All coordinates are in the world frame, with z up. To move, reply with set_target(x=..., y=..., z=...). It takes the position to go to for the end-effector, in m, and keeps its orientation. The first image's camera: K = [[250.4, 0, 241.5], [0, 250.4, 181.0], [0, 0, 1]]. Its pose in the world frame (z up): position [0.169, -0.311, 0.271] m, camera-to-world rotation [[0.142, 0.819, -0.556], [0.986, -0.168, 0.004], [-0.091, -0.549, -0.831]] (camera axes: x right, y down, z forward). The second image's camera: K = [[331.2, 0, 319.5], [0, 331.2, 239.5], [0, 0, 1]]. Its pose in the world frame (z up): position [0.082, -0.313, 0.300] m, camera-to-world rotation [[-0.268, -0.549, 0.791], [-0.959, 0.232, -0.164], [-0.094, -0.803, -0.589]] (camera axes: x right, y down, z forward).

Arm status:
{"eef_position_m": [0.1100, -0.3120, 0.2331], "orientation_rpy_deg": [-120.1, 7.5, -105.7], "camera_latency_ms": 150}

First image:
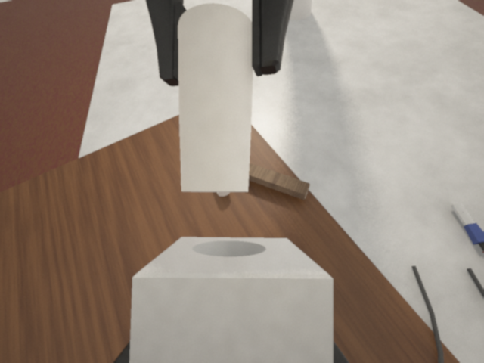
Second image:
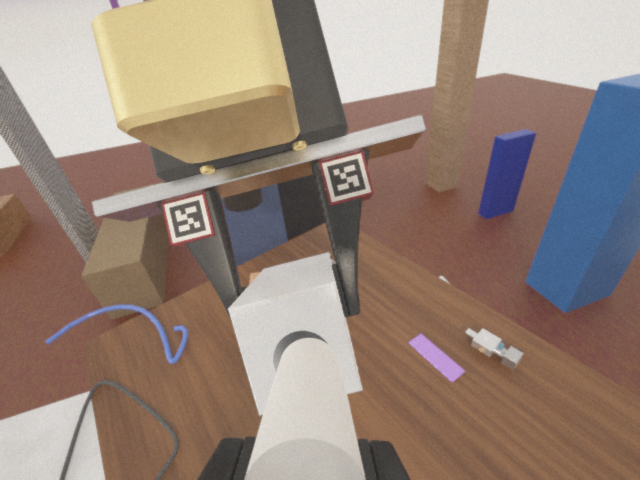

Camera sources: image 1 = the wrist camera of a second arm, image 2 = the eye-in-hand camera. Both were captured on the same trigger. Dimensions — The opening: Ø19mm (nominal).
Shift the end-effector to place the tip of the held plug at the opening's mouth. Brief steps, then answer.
Now at [0.1100, -0.3120, 0.2331]
Move by [0.0105, 0.0008, -0.0113]
x: 0.1100 + 0.0105 = 0.1205
y: -0.3120 + 0.0008 = -0.3112
z: 0.2331 - 0.0113 = 0.2218
Answer: set_target(x=0.1205, y=-0.3112, z=0.2218)
